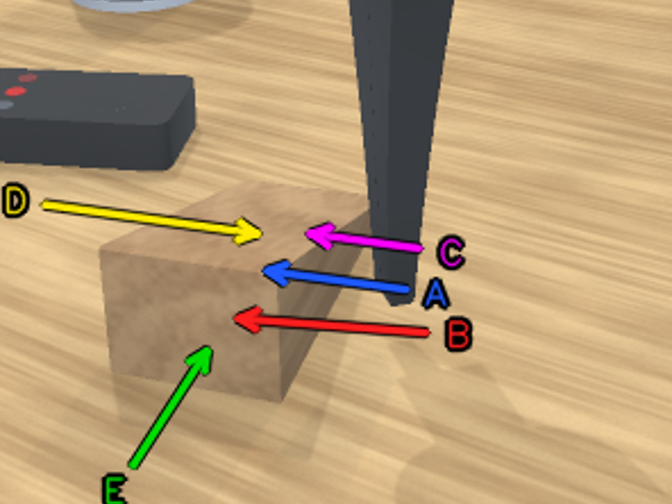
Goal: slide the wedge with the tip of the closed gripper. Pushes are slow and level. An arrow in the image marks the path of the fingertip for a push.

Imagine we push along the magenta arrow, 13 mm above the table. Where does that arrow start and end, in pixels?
From (419, 248) to (311, 233)

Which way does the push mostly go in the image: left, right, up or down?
left

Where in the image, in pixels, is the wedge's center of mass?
(242, 269)

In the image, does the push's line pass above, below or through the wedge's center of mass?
Above it

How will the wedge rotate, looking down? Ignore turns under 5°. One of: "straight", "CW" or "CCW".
CCW
